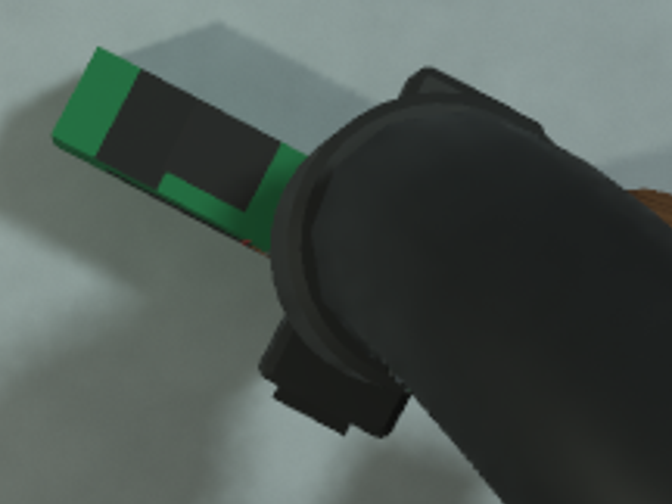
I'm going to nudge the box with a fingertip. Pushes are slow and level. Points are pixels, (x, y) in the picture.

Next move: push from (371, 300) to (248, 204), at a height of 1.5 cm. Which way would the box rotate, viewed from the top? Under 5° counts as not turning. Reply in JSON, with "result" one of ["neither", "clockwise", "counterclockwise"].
{"result": "neither"}
